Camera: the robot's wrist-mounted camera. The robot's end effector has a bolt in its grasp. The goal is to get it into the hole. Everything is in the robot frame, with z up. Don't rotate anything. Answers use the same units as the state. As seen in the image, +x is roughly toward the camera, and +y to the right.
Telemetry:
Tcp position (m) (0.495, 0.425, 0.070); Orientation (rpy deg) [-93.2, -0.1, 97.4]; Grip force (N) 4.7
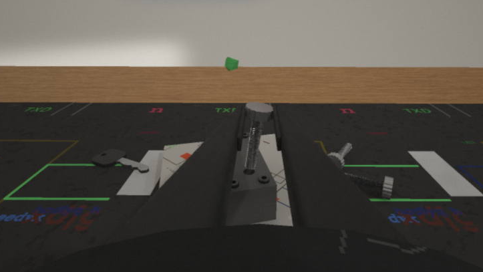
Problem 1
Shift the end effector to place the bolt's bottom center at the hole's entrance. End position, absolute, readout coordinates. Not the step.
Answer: (0.491, 0.424, 0.065)
